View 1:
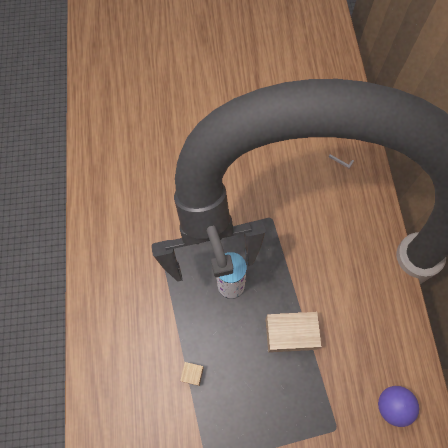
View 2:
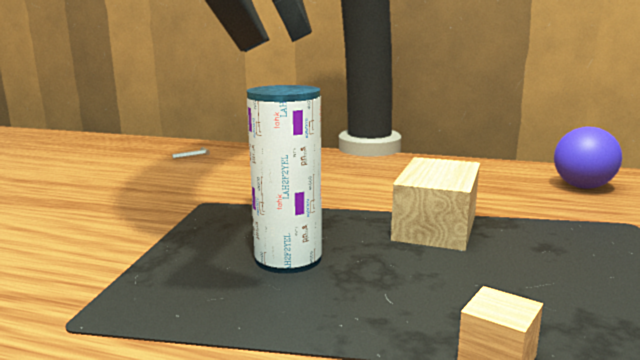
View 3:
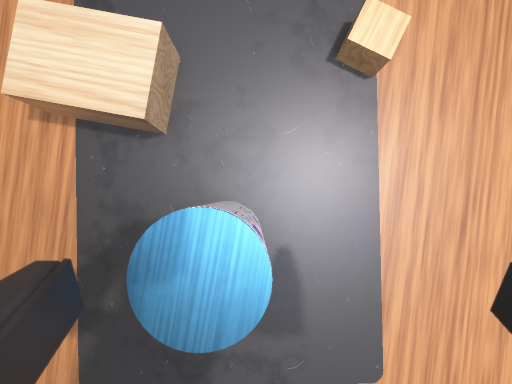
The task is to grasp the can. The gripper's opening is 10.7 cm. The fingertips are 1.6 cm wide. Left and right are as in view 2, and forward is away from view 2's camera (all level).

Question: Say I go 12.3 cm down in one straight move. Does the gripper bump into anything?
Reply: Yes
